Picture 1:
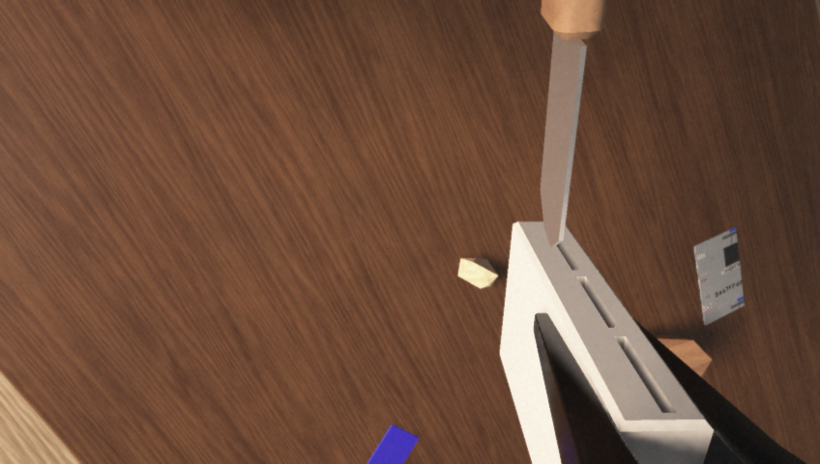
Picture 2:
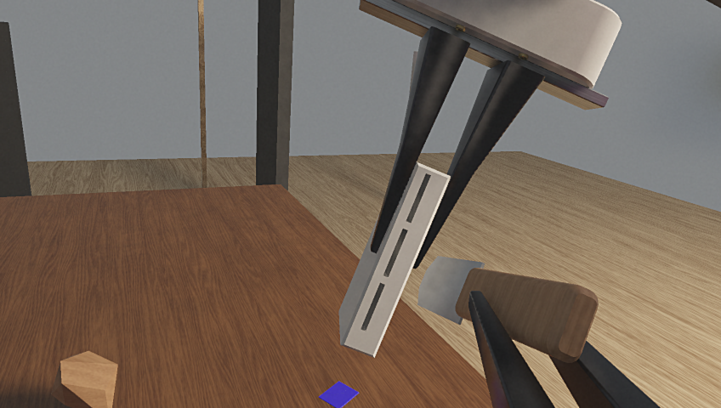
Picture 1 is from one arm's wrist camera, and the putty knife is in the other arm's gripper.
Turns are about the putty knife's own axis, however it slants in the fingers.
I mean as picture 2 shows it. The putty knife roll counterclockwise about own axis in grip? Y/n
No
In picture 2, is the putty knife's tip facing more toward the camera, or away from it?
Away
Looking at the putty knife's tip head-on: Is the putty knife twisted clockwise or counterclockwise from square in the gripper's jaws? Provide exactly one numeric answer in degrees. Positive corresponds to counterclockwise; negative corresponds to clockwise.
+24
